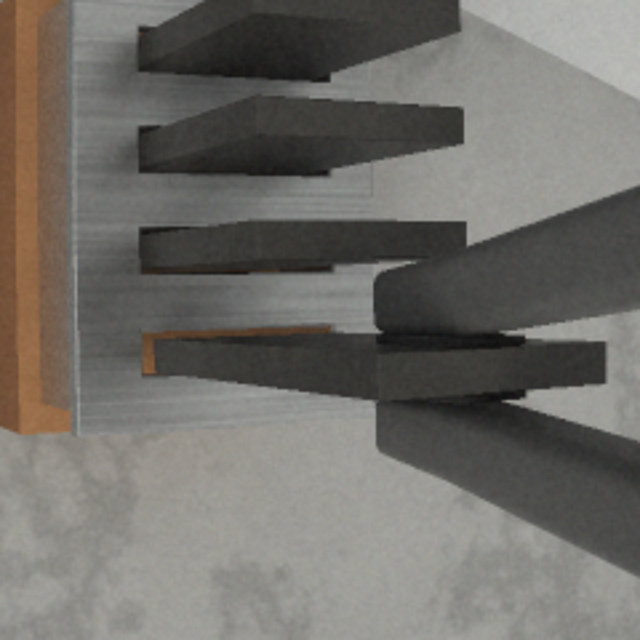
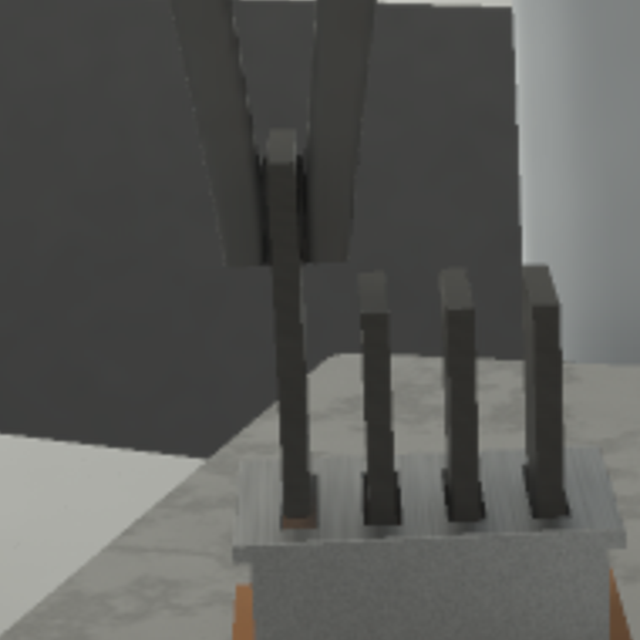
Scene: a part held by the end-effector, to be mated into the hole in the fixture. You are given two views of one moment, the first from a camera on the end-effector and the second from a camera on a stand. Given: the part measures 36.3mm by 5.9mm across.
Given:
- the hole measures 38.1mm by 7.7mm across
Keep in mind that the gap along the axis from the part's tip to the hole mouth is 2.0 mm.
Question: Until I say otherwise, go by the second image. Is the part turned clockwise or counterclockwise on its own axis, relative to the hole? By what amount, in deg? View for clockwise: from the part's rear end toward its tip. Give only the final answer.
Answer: 0°

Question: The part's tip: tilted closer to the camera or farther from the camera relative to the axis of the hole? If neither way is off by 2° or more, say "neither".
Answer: neither

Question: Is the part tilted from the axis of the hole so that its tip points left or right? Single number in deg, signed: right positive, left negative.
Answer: 0
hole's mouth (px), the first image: [241, 349]
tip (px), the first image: [247, 351]
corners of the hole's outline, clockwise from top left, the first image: [142, 331], [333, 325], [334, 366], [143, 375]
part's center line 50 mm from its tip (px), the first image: [389, 362]
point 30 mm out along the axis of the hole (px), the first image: [318, 356]
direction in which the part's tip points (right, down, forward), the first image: [-0.46, 0.03, 0.89]
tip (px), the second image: [298, 492]
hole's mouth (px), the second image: [299, 500]
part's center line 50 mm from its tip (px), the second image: [287, 272]
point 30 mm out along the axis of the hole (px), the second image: [293, 370]
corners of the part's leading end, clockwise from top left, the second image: [285, 467], [311, 466], [311, 518], [283, 519]
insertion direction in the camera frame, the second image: [0.05, 0.96, 0.29]
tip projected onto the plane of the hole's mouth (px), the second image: [298, 501]
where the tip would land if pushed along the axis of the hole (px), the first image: [243, 351]
